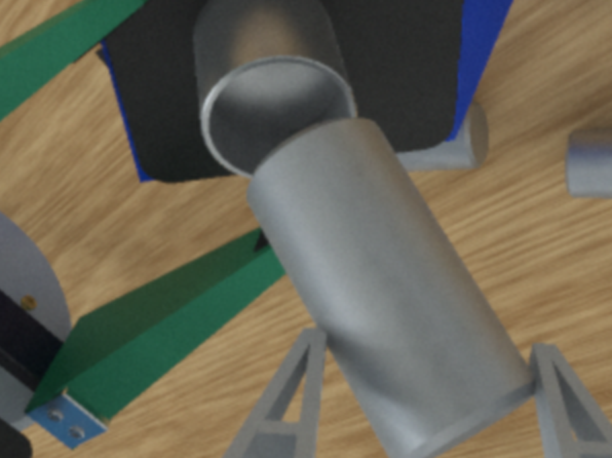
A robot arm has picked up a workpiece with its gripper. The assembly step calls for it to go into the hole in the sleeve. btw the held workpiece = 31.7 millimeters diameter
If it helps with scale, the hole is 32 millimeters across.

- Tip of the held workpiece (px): [310, 159]
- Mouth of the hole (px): [280, 123]
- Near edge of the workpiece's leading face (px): [312, 125]
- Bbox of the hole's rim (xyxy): [208, 62, 350, 178]
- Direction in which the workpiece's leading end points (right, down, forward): [-0.49, -0.83, 0.28]
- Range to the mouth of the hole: 19.4 cm
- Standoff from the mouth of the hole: 16.1 mm
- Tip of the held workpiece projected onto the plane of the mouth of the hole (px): [299, 113]
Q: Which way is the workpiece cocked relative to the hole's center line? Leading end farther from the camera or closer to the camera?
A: Closer
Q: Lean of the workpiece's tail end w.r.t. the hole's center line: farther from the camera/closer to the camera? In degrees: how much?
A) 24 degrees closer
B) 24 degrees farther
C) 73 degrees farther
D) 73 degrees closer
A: B
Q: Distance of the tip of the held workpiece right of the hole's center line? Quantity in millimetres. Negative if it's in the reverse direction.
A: +4.6
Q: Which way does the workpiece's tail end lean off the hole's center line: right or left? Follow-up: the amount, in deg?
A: 17 degrees right
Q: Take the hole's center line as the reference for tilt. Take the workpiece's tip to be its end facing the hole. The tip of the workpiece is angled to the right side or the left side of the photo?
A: It is angled to the left side.
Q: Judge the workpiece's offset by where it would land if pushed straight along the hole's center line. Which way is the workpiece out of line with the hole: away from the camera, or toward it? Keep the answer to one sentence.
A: It is out of line toward the camera.
